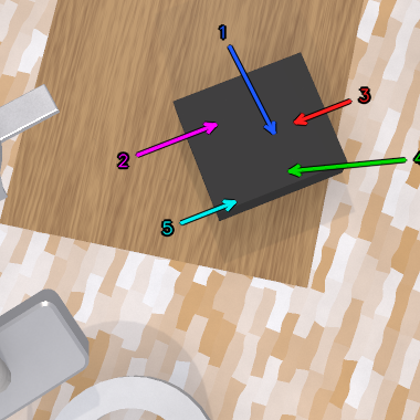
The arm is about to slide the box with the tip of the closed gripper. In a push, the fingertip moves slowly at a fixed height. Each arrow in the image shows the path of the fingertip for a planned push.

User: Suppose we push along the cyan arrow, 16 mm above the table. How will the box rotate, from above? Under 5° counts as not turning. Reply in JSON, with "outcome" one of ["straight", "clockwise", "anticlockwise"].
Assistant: {"outcome": "anticlockwise"}
